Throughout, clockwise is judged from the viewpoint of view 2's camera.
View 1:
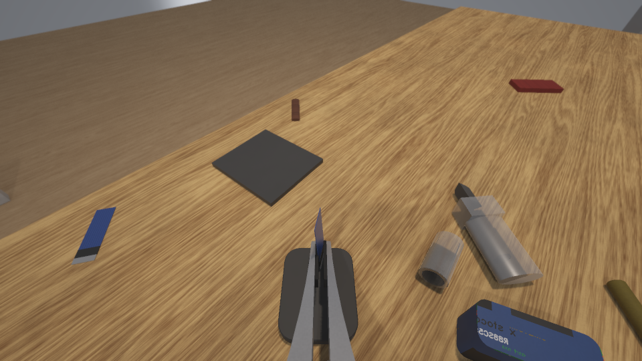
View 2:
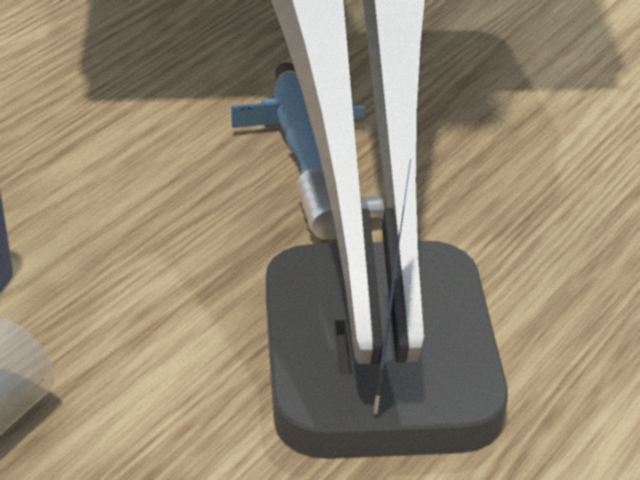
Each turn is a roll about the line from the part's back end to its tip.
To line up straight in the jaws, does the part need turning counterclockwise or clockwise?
Counterclockwise
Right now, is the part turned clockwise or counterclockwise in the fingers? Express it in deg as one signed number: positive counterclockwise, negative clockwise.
-12
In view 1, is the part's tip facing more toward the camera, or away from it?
Away
